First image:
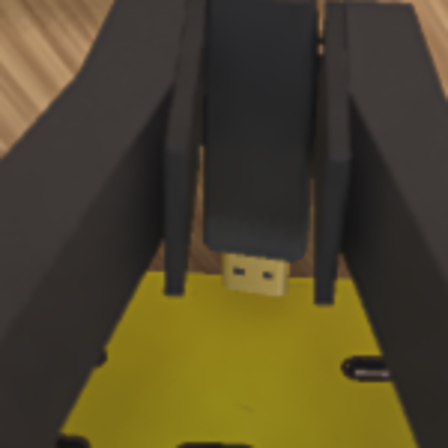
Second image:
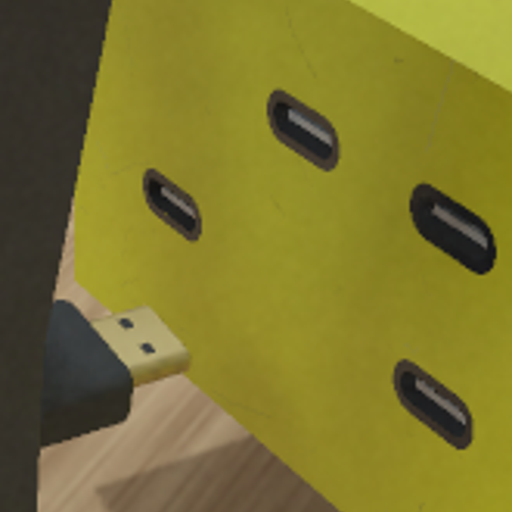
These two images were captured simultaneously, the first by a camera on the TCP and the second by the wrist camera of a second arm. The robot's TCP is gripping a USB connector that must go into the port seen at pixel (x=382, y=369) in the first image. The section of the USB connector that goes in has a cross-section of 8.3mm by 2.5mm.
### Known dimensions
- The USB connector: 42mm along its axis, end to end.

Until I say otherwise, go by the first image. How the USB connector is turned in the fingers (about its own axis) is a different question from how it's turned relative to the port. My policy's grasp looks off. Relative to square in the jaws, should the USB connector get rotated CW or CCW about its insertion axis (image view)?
CCW

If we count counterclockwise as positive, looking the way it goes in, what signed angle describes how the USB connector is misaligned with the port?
-10°

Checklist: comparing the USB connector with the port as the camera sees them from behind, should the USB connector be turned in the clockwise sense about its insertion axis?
No

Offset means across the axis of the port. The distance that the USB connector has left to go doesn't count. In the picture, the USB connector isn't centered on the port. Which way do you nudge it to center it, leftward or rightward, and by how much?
Rightward, 16.6 mm

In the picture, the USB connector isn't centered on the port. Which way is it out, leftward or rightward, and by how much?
Leftward, 16.6 mm

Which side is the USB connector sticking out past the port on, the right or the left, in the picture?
left

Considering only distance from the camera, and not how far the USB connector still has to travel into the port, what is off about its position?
It is too far from the camera

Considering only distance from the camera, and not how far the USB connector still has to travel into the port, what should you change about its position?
Move it closer to the camera
